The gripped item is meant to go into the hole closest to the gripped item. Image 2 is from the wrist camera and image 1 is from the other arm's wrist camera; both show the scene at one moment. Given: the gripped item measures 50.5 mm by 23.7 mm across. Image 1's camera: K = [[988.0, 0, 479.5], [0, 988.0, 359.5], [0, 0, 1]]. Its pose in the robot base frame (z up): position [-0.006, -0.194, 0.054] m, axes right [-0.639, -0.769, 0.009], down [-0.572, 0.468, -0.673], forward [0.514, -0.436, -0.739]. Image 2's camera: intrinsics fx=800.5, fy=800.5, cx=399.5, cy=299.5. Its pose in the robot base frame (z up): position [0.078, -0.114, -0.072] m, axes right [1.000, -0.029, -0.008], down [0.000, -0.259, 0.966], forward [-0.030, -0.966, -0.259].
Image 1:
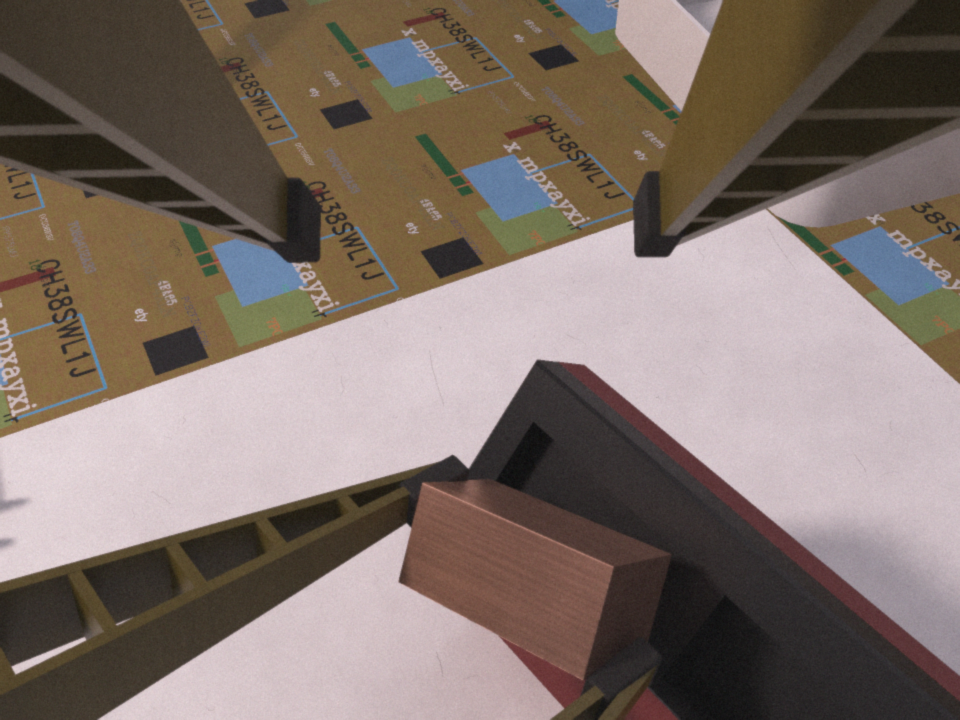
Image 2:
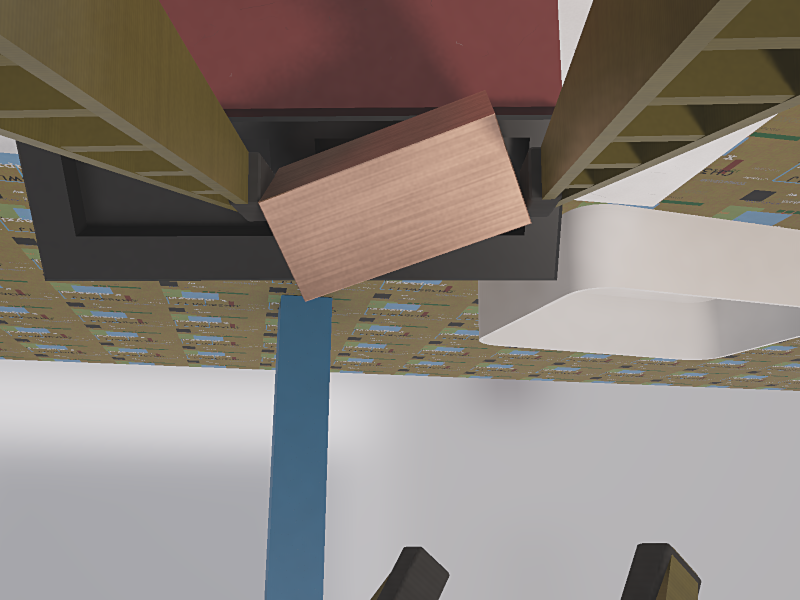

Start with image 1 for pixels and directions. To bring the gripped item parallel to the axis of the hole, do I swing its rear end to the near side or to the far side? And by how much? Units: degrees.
0 deg

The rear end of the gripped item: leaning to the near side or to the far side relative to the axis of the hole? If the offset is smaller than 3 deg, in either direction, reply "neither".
neither

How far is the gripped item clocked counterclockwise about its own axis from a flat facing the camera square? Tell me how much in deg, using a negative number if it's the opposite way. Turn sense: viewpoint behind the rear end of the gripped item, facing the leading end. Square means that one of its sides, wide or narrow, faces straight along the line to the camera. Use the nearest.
-30
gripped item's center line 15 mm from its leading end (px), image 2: (396, 196)
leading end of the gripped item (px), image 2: (398, 177)
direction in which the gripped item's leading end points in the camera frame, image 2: [0.03, -0.41, 0.91]
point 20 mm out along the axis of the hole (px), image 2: (421, 213)
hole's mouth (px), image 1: (578, 527)
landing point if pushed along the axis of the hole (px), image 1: (582, 558)

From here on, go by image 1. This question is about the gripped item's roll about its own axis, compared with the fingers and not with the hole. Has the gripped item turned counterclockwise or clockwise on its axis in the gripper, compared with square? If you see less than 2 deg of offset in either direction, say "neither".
counterclockwise
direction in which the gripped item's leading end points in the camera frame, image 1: [0.59, 0.07, 0.81]
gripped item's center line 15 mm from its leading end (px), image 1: (527, 569)

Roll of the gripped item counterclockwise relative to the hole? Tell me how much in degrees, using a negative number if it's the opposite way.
20

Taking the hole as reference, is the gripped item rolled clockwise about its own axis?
no

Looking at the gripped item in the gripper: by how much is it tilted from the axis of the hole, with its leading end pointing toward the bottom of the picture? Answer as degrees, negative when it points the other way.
0

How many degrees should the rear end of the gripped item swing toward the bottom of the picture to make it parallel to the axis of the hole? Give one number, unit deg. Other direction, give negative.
0
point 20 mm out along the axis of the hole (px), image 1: (533, 533)
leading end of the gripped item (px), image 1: (562, 562)
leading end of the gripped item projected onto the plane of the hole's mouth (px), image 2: (399, 167)
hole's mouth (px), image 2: (421, 188)
